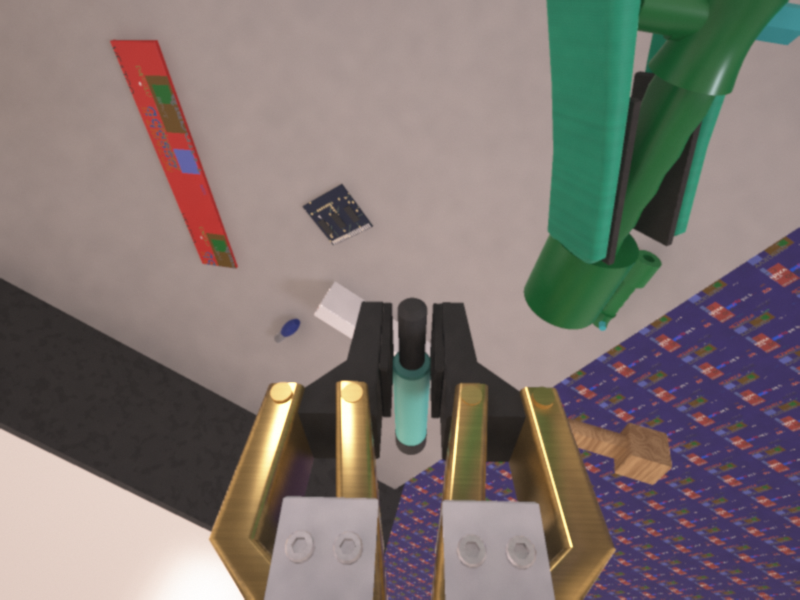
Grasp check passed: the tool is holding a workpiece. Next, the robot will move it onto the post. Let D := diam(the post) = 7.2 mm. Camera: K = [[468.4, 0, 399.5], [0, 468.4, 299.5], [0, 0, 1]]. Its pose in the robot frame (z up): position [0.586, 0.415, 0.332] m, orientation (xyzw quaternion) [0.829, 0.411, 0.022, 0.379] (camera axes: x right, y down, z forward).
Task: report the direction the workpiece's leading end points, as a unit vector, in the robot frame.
[0.61, -0.79, -0.06]
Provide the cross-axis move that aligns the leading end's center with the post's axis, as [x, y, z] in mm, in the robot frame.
[-22.3, -24.0, 8.1]
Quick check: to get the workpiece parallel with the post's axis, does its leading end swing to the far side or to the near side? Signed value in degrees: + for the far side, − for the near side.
5
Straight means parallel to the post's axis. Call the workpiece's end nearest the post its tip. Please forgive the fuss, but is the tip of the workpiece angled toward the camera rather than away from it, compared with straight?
Yes
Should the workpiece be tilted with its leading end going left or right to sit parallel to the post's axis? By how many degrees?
Right, 7 degrees
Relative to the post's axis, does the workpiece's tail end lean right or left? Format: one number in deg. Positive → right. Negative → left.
7
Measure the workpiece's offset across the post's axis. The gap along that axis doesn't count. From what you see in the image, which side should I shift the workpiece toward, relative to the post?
The left
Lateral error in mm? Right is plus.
32.9 mm
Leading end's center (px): [559, 300]
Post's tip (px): [412, 305]
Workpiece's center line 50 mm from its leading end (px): [686, 81]
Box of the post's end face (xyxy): [403, 298, 421, 312]
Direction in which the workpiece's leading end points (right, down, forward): [-0.13, 0.66, 0.74]
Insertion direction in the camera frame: [0.01, 0.63, 0.77]
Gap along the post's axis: 2.6 mm
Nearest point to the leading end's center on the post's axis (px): [412, 298]
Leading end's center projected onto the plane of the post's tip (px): [557, 307]
